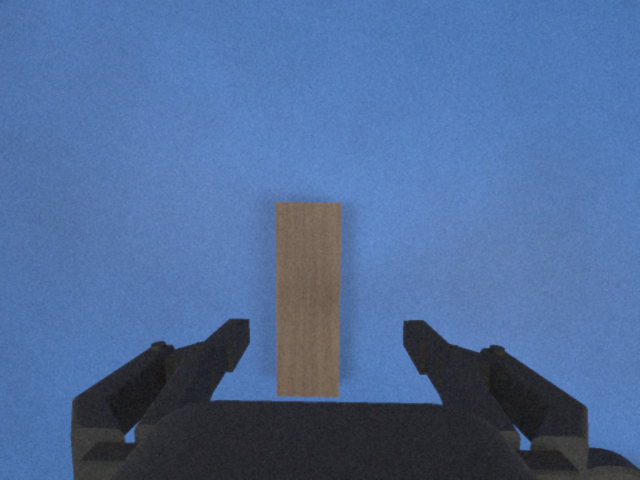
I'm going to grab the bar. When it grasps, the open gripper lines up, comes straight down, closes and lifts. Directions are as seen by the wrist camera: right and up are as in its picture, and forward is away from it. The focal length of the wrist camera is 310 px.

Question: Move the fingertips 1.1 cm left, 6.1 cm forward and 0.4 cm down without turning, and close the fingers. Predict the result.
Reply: The fingers miss it, and close on air.

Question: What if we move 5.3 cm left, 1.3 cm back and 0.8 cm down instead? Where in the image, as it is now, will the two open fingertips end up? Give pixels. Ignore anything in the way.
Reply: [112, 359] and [279, 361]

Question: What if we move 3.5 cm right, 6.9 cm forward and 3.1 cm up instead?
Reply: [325, 255] and [427, 256]

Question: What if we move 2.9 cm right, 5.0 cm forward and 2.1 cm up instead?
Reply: [315, 272] and [427, 273]

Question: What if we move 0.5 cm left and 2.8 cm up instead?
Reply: [239, 268] and [391, 269]

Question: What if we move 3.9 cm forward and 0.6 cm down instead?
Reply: [265, 321] and [384, 322]

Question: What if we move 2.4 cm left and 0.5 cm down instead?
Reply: [197, 342] and [349, 344]
